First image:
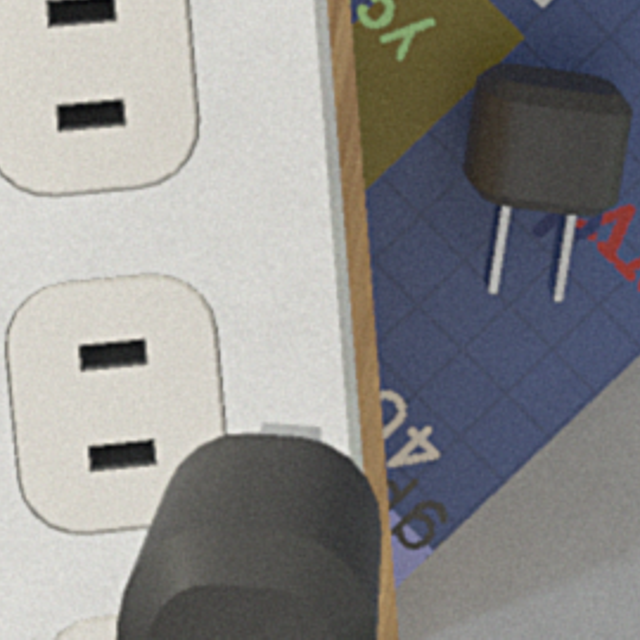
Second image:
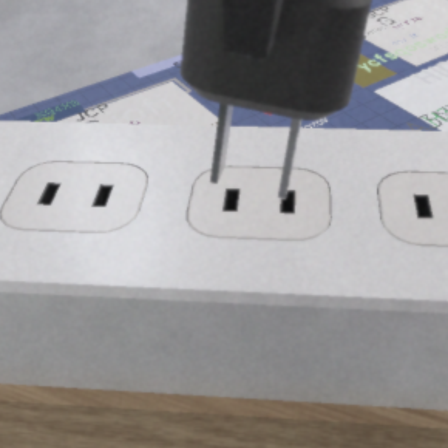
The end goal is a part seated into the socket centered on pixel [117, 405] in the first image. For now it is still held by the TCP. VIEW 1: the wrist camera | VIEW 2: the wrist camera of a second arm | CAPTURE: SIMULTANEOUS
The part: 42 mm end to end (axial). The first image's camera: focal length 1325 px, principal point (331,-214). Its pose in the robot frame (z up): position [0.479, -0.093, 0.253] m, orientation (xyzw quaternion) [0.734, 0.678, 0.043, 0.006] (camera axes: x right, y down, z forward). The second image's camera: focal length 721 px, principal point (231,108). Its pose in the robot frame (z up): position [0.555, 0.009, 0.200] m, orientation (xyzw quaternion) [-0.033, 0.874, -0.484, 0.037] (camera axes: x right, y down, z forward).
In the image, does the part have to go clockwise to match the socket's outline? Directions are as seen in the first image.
No.
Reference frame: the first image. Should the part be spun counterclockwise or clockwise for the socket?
Counterclockwise
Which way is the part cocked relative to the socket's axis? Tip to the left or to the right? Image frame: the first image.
Right
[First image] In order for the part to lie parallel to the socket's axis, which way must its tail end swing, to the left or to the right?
Right
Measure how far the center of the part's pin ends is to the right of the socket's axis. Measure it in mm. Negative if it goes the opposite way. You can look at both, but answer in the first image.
20
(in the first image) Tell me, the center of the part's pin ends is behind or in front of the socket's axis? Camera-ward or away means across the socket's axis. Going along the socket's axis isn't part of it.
In front
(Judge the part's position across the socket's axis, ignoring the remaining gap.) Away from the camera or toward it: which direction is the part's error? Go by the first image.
Toward the camera.
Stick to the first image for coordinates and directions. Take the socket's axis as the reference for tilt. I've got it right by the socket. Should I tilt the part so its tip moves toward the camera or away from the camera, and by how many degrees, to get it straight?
Tip toward the camera, 7°
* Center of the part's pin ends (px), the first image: (289,491)
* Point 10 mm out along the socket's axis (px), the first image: (108,452)
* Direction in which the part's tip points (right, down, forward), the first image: [0.06, 0.07, 1.00]
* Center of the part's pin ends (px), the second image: (250,183)
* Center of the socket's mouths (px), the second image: (259,200)
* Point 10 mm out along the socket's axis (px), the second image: (258,164)
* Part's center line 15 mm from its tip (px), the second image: (261,112)
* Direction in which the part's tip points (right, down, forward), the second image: [-0.12, 0.89, 0.45]
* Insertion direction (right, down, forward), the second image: [0.03, 0.85, 0.53]
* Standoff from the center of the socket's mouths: 21 mm
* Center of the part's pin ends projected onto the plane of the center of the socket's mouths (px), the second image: (252,265)
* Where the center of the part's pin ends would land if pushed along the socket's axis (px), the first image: (285,390)
